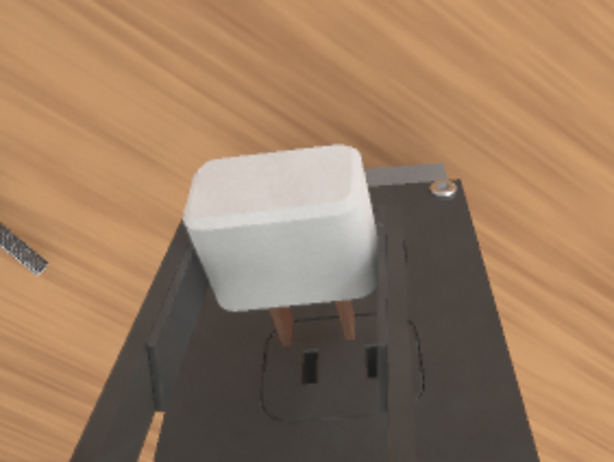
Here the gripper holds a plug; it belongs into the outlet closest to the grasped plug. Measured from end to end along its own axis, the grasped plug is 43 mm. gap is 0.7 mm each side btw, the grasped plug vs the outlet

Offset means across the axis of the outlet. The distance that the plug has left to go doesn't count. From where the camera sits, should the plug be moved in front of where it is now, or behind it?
in front
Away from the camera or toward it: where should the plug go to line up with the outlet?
Toward it
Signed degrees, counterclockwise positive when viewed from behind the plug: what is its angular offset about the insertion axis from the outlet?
-3
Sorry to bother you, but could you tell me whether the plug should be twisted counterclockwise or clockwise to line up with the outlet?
Counterclockwise
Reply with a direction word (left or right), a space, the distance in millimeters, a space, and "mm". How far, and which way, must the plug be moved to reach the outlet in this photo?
right 3.8 mm
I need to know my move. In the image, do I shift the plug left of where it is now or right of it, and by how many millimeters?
Right of it, 3.8 mm
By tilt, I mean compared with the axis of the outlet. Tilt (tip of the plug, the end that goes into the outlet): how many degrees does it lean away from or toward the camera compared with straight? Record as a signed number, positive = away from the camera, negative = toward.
9°
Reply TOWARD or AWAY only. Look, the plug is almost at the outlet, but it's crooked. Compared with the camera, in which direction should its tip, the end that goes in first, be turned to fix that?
TOWARD
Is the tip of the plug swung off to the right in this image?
Yes.
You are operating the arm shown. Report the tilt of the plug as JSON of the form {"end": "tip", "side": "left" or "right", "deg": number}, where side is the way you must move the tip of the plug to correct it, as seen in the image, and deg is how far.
{"end": "tip", "side": "left", "deg": 6}
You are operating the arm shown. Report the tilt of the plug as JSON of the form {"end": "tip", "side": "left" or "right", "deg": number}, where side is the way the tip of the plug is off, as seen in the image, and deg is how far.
{"end": "tip", "side": "right", "deg": 6}
